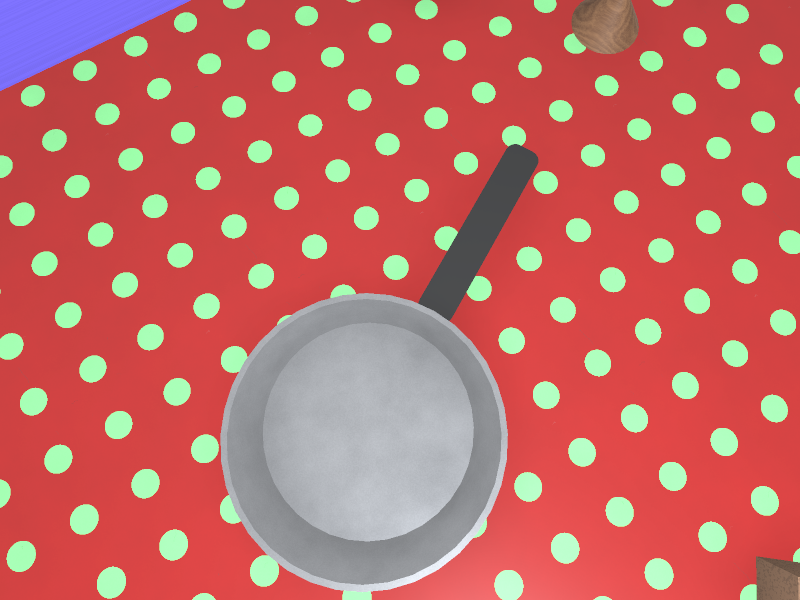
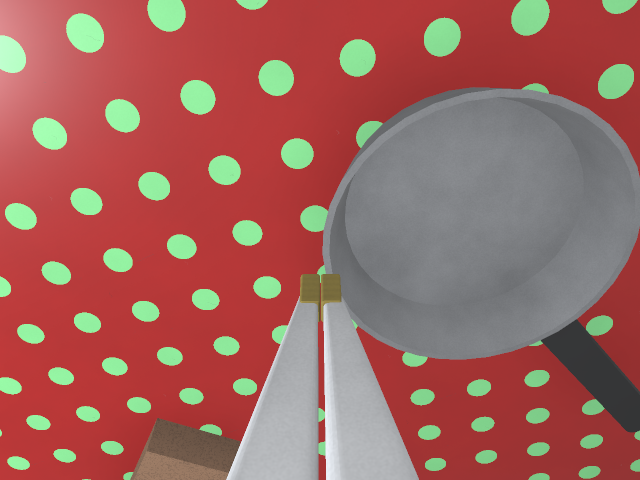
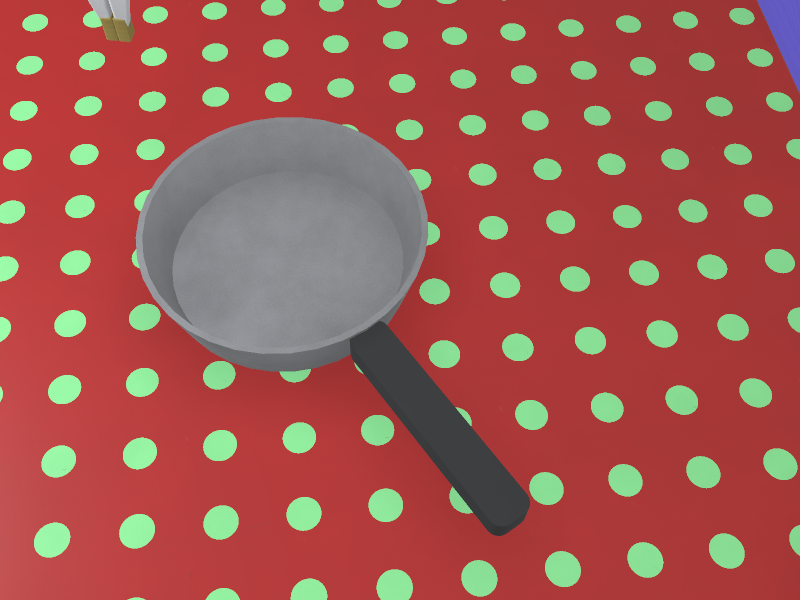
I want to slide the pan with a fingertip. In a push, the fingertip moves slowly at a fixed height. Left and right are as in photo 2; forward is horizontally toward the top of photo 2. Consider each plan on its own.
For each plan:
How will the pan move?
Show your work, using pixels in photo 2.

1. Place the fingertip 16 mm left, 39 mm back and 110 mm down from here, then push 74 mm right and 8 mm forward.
Center of mass: (475, 231)
Path: (289, 220) to (428, 206)
Looking along the push, its line passes 20 mm left of the center of mass.
Pushing on the left turns it clockwise.
Answer: It slides, and turns clockwise by about 10° (seen from above).

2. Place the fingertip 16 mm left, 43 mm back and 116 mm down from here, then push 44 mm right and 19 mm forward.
Center of mass: (475, 231)
Path: (290, 220) to (371, 189)
Looking along the push, its line passes 45 mm left of the center of mass.
Pushing on the left turns it clockwise.
Answer: It slides, and turns clockwise by about 15° (seen from above).

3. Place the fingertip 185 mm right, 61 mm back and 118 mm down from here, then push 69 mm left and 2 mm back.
Center of mass: (475, 231)
Path: (638, 245) to (518, 248)
Looking along the push, its line passes 15 mm left of the center of mass.
Pushing on the left turns it clockwise.
Answer: It slides, and turns clockwise by about 5° (seen from above).

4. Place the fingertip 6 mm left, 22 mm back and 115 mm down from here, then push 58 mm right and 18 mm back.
Center of mass: (475, 231)
Path: (307, 187) to (412, 216)
Looking along the push, its line passes 2 mm right of the center of mass.
That leaves almost no lever to turn it.
Answer: It slides along with almost no turn.

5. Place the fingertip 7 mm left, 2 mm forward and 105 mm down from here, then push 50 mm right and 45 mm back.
Center of mass: (475, 231)
Path: (305, 151) to (398, 230)
Looking along the push, its line passes 26 mm right of the center of mass.
Pushing on the right turns it counterclockwise.
Answer: It slides, and turns counterclockwise by about 10° (seen from above).
